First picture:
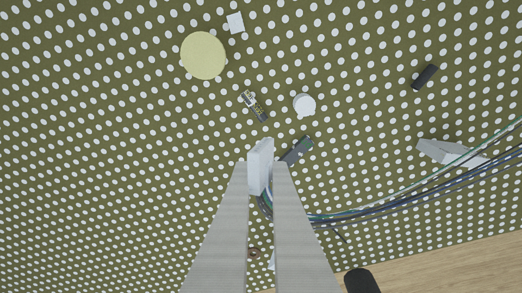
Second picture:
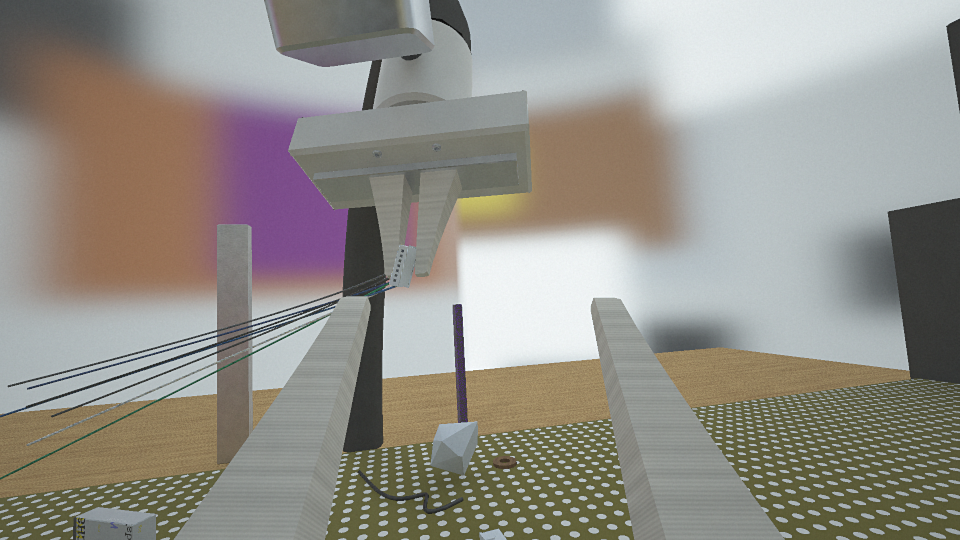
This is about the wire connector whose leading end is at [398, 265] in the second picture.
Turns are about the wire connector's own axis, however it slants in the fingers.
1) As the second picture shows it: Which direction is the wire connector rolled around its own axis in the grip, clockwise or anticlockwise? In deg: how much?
Clockwise, 18.9°

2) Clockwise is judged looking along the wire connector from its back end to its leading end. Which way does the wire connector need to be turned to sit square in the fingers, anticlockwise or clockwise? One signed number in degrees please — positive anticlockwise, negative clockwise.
-18.9

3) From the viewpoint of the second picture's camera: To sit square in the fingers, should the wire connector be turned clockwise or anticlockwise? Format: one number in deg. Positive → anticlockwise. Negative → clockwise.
18.9

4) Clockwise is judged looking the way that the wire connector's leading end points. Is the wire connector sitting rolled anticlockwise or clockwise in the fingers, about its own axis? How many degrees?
Anticlockwise, 18.9°
